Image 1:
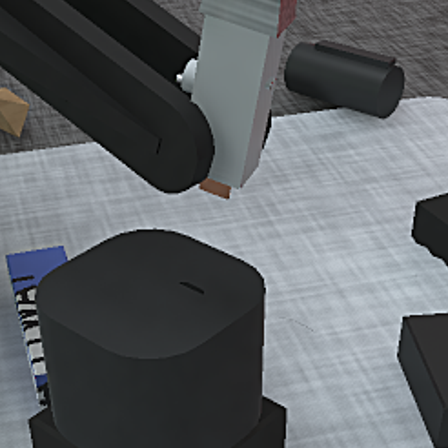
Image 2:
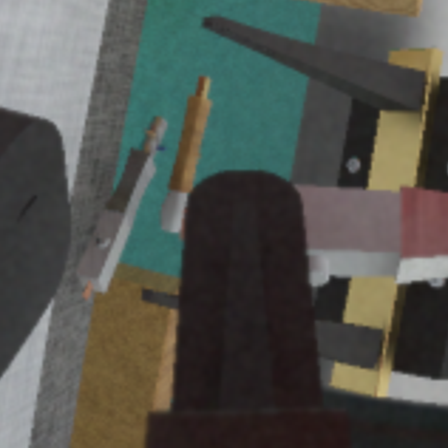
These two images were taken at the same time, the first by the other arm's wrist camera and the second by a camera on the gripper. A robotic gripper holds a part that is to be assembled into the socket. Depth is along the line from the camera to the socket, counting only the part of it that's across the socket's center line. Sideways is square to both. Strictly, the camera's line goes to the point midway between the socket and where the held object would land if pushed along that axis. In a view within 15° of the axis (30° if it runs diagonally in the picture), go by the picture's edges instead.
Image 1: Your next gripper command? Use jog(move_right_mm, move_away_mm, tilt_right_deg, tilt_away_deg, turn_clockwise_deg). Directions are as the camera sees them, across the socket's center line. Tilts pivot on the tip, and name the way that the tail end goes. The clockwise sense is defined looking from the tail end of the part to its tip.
jog(-4.2, 4.8, -9, 7, 18)
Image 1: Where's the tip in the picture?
(214, 193)
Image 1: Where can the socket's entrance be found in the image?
(193, 287)
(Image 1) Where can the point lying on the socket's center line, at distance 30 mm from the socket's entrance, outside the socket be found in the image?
(189, 143)
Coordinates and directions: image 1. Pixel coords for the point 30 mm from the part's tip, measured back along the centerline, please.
(244, 29)
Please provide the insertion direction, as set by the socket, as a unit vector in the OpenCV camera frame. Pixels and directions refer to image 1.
[0.04, 0.75, 0.66]
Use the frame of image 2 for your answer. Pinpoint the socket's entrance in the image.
(27, 207)
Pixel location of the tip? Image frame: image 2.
(182, 221)
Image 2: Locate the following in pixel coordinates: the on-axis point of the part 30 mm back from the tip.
(382, 233)
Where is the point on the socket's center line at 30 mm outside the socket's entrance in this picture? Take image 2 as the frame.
(214, 257)
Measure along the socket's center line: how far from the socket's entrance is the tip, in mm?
22.9 mm
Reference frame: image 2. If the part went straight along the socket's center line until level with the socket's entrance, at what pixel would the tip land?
(46, 186)
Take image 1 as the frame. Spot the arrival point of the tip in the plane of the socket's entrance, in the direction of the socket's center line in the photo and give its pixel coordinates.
(215, 300)
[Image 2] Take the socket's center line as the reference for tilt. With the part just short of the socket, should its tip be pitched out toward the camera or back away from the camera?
Back away from the camera
